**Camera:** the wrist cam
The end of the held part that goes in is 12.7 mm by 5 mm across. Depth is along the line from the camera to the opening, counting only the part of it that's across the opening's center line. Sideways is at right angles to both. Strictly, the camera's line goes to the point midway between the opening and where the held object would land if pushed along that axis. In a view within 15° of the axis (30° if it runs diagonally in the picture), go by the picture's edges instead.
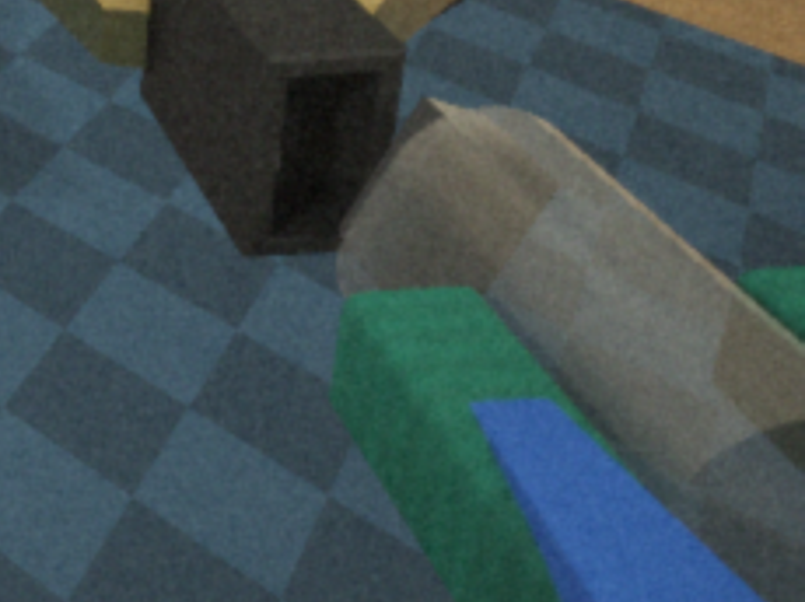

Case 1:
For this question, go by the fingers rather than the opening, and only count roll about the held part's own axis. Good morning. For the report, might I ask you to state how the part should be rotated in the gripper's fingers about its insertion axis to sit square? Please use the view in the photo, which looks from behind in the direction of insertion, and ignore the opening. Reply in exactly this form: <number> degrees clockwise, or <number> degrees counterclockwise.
23 degrees counterclockwise
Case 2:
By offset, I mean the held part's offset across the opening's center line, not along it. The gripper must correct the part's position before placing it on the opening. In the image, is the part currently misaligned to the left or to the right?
To the right
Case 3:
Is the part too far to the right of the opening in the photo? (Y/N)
Y
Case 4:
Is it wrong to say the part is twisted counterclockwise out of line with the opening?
Yes
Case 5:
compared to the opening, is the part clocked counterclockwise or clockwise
clockwise
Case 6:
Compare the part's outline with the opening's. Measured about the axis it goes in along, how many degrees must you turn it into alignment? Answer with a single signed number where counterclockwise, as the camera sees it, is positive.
+23 degrees
